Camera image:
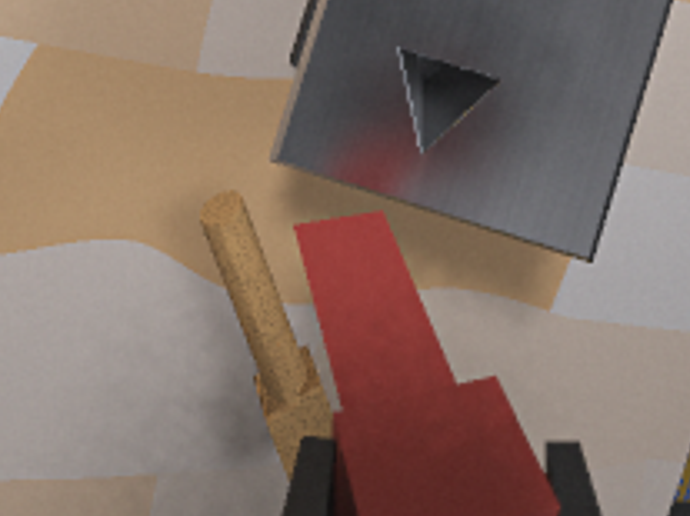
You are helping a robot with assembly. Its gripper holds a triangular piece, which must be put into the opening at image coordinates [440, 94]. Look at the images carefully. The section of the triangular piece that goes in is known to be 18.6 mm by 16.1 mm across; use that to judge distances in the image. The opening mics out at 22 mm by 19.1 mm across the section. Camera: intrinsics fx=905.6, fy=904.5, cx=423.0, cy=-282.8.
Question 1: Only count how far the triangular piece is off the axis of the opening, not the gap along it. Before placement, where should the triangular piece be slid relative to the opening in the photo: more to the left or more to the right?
It should be slid more to the right.
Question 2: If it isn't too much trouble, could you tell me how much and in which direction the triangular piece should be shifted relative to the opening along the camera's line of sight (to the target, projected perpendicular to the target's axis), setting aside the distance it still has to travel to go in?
31 mm toward the camera
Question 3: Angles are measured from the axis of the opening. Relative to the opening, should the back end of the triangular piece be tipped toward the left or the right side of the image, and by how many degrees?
Toward the left side, 18 degrees
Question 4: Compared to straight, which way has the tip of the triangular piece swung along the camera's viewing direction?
Toward the camera
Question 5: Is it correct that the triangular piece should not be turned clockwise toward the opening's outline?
No
